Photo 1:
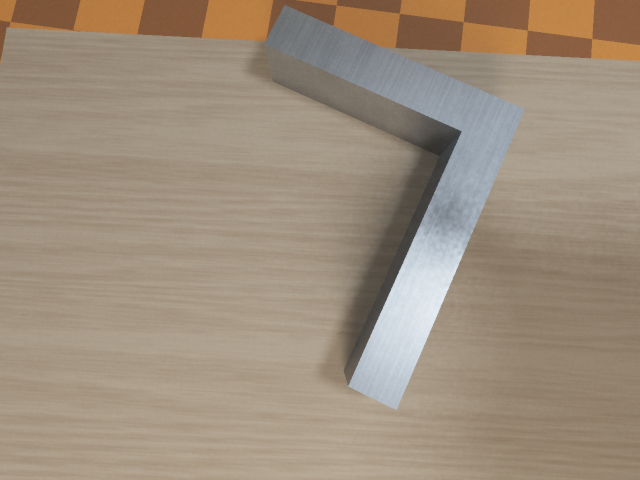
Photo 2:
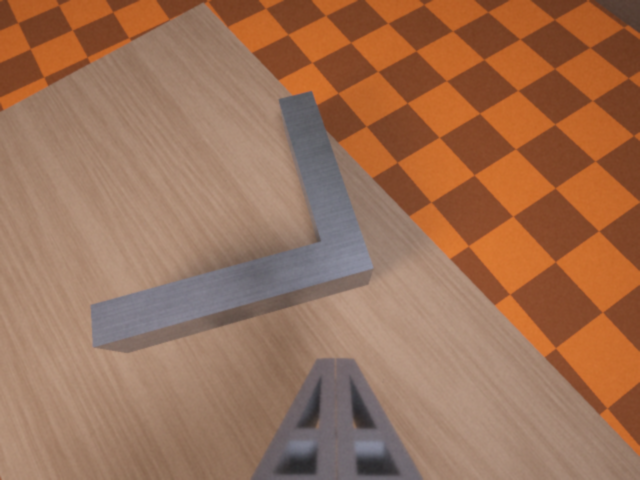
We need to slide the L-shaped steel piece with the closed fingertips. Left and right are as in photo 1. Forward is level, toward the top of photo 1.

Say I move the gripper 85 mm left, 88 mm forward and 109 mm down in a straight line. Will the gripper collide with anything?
Yes
